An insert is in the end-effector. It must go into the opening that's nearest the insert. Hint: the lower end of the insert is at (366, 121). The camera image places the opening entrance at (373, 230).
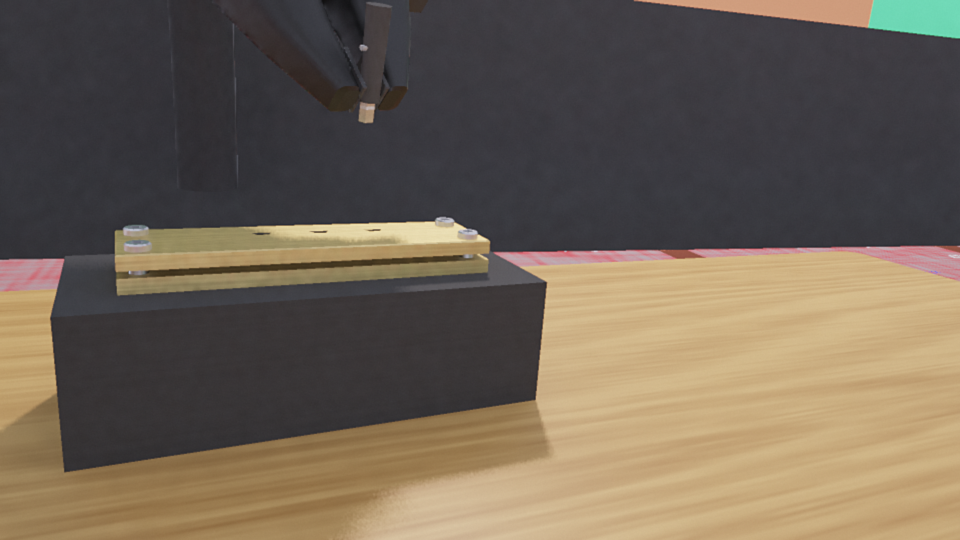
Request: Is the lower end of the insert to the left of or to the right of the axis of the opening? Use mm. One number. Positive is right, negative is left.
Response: -3
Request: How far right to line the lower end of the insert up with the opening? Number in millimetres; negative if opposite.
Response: +3
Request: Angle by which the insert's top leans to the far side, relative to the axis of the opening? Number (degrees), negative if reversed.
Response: -11
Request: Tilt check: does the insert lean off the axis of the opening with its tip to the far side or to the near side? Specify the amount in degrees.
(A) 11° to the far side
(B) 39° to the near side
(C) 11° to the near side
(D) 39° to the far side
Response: A
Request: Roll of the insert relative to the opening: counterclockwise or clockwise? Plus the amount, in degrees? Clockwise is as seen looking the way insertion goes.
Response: Can't tell exactly from this view: somewhere between 8° counterclockwise and 38° counterclockwise. I'd look again from closer, or from another side.
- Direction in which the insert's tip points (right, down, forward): [-0.17, 0.89, 0.43]
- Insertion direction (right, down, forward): [-0.07, 0.96, 0.26]
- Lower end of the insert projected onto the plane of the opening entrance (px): (363, 229)
